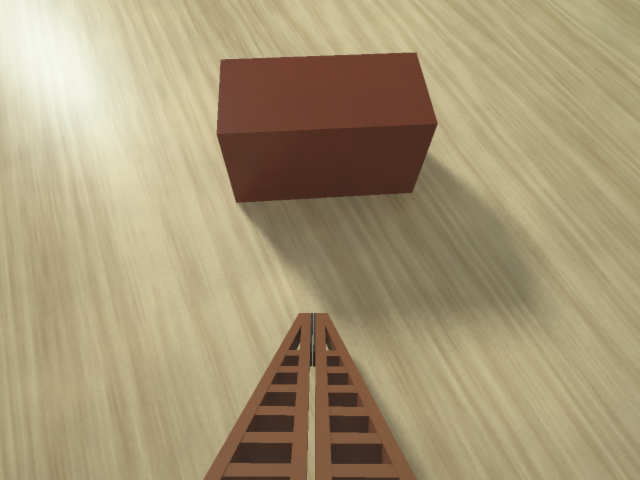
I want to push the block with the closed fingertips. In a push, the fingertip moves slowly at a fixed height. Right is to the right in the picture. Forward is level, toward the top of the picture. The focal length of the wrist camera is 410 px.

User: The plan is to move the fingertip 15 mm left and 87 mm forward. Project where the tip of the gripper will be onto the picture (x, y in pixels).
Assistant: [280, 123]

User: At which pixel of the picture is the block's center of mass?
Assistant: [322, 130]

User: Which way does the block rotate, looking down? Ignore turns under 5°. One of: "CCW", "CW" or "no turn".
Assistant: CW

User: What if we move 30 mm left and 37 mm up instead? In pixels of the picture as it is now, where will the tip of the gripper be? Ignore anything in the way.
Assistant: [193, 270]

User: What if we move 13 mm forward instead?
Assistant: [313, 282]
